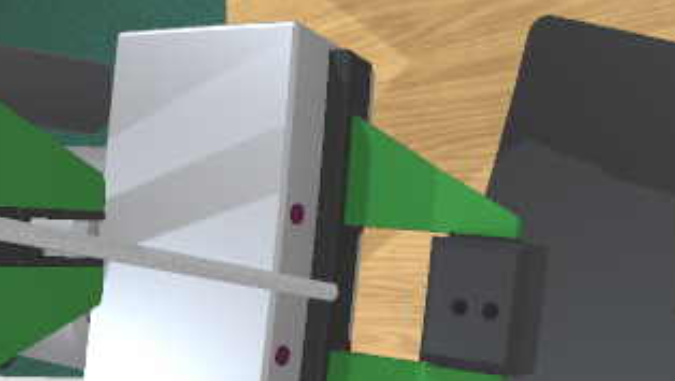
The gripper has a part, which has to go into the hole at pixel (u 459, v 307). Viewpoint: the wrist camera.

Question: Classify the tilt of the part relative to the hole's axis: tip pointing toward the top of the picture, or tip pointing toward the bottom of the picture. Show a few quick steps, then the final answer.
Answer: Tip at x=332, y=292
50 mm back along its center line: x=79, y=244
If it were straight, that would be at x=117, y=284
The difference has a component of 40.9 px toward the top of the picture
At about 7.92 px/mm, that's 40.9 / 7.92 = 5.2 mm
Its rear end leans asin(5.2 / 50) = 6° that way, so its tip points toward the bottom of the picture
Final answer: Down
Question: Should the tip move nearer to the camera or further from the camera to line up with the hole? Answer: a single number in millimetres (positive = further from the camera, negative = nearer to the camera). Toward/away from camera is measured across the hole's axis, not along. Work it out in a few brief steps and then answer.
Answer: Tip at x=332, y=292, hole at x=459, y=307
Gap along the axis ≈ 62.9 mm
Pushed straight in, it lands at x=472, y=296
Its miss has a component of 13.2 px nearer to the camera
Scale that way ≈ 3.96 px/mm
Offset = 13.2 / 3.96 = 3.3 mm
Final answer: +3.3
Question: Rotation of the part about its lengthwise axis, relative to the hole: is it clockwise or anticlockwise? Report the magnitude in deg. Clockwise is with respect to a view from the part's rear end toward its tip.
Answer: Can't tell exactly from this view: probably between 4° clockwise and 36° anticlockwise. A closer look or another angle would help.
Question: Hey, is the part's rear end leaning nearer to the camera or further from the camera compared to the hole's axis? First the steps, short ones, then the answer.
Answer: If it were straight, the part would be seen about 31° from end-on
It's seen about 41° from end-on
Its rear end leans 41 - 31 = 10° further from the camera, so its tip points nearer to the camera
Final answer: Further
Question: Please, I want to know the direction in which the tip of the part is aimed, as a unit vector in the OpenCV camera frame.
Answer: [0.81, 0.17, 0.56]
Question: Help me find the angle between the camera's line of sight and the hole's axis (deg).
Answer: 23
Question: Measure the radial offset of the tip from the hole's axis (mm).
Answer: 4.2
